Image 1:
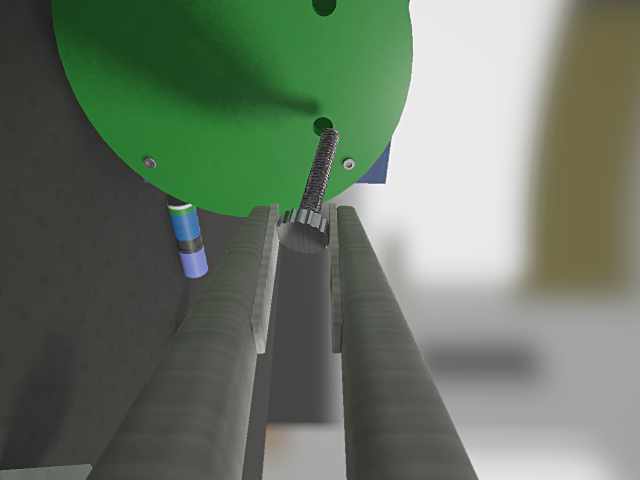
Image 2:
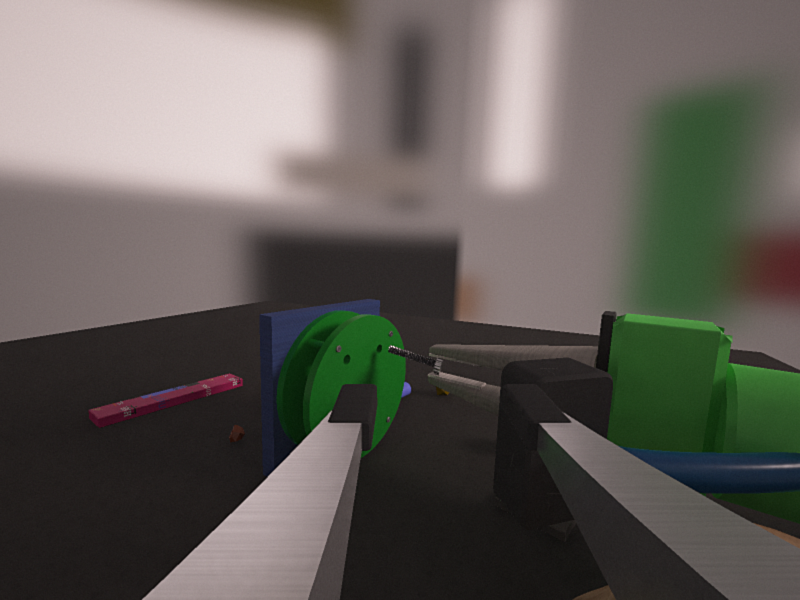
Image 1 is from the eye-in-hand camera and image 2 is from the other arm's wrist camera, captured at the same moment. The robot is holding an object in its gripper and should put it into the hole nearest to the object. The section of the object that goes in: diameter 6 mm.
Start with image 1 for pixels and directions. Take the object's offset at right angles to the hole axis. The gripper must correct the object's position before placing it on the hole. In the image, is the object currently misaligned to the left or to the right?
To the right

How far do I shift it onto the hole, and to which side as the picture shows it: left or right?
2.6 mm to the left

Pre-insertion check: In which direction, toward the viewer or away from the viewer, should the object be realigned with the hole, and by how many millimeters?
Away from the viewer, 2.0 mm

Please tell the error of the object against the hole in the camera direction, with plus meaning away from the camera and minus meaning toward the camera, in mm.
-2.0 mm

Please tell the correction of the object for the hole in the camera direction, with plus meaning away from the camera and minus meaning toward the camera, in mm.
+2.0 mm

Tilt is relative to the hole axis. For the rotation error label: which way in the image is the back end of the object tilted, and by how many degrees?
Left, 12°

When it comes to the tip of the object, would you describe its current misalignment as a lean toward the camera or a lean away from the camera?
Toward
